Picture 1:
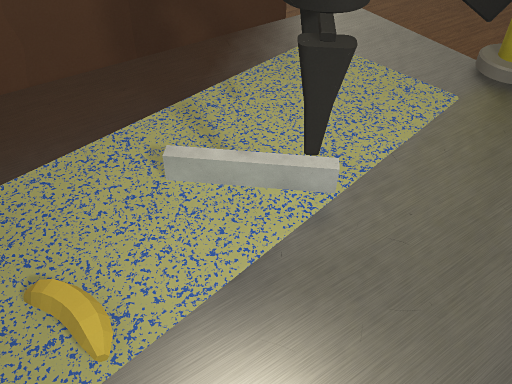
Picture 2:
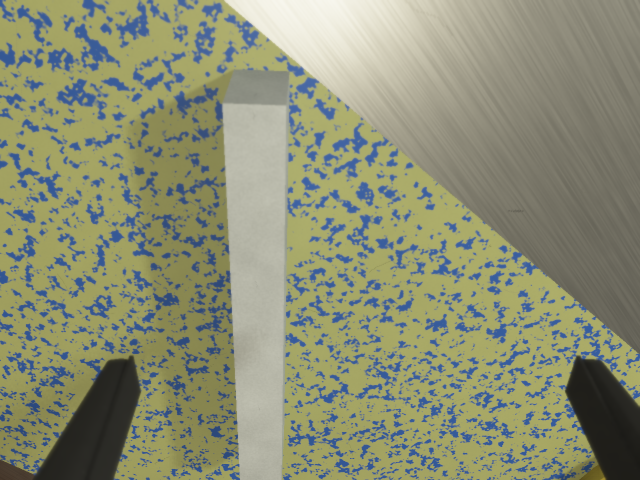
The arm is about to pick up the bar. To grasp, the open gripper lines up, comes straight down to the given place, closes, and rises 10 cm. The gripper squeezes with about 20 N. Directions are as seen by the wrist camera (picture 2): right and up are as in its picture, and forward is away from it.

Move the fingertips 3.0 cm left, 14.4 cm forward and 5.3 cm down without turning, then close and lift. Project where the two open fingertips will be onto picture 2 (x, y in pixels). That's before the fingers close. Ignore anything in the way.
[167, 420] and [376, 420]

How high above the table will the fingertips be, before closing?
0.8 cm

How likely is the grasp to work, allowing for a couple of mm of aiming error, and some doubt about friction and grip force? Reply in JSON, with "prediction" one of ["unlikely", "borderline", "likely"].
{"prediction": "likely"}

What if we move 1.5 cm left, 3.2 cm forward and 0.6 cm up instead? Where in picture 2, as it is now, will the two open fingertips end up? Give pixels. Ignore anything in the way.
[118, 324] and [468, 324]
